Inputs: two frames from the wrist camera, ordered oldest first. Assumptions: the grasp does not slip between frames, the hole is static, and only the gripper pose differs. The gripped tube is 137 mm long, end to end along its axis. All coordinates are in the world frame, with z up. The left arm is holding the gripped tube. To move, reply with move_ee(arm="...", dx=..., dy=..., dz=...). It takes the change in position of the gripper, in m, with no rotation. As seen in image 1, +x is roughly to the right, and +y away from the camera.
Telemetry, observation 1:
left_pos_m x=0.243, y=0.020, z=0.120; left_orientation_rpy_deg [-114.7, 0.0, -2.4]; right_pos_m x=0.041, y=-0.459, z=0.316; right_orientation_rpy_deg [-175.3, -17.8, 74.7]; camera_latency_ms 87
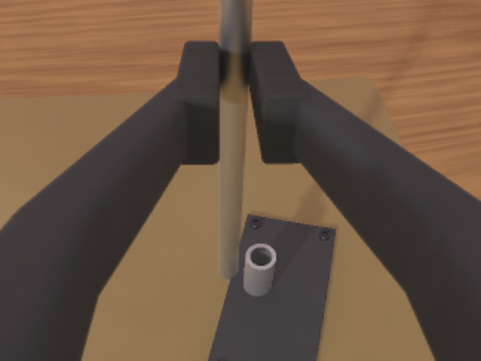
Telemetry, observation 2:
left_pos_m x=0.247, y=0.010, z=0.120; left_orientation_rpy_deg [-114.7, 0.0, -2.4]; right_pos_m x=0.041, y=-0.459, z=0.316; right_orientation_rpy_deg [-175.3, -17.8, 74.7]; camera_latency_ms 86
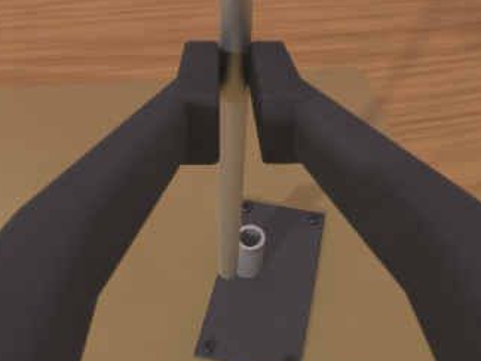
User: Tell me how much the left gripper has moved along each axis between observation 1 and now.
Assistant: x=0.004, y=-0.010, z=0.000
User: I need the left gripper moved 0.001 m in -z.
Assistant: move_ee(arm="left", dx=0.000, dy=0.000, dz=-0.001)
